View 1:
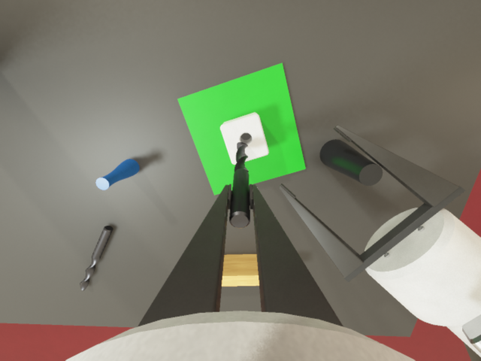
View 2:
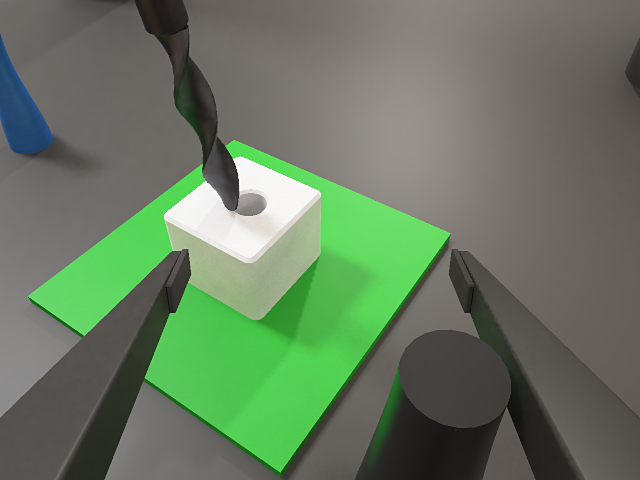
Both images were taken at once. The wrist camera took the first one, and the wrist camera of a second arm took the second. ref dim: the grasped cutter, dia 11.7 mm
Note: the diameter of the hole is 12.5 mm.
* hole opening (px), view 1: [246, 138]
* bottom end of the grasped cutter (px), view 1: [242, 144]
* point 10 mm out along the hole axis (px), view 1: [246, 140]
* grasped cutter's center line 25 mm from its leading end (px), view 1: [242, 153]
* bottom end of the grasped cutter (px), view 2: [229, 200]
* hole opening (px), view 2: [249, 202]
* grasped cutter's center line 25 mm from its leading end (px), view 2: [211, 147]
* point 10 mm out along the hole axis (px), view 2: [247, 180]
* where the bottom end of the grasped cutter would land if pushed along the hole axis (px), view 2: [230, 203]
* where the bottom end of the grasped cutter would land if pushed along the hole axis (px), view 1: [242, 144]
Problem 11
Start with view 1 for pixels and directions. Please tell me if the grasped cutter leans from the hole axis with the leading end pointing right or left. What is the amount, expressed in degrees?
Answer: 0°
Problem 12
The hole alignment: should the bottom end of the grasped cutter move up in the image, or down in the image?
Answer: up
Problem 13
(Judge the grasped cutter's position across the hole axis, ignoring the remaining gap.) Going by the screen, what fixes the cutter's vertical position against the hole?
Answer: Bring it higher
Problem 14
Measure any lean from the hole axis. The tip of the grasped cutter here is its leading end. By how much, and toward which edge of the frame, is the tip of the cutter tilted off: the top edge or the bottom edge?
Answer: 9° toward the top edge
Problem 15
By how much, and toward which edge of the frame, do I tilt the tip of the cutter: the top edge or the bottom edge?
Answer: 9° toward the bottom edge
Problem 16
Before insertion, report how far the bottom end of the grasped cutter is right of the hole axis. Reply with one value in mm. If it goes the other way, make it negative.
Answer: -3.9
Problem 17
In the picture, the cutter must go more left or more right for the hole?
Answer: More right
